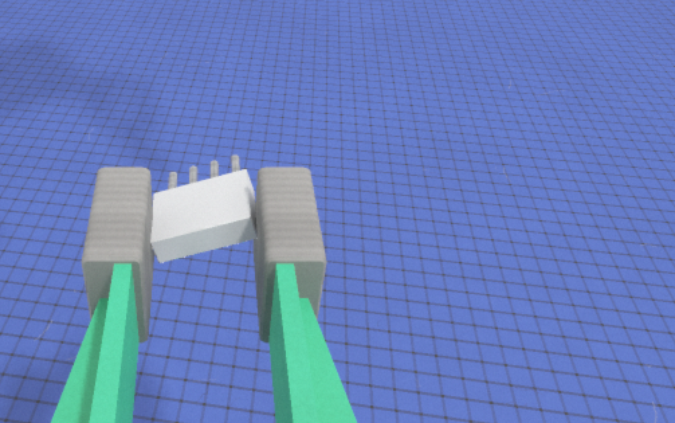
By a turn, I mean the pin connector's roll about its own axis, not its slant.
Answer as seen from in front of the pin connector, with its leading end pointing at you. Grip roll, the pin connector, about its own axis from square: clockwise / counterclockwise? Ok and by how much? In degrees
17.9° clockwise

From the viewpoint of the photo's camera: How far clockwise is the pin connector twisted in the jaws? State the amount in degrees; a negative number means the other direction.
-17.9

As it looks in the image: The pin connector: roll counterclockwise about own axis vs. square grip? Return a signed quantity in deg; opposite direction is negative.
17.9
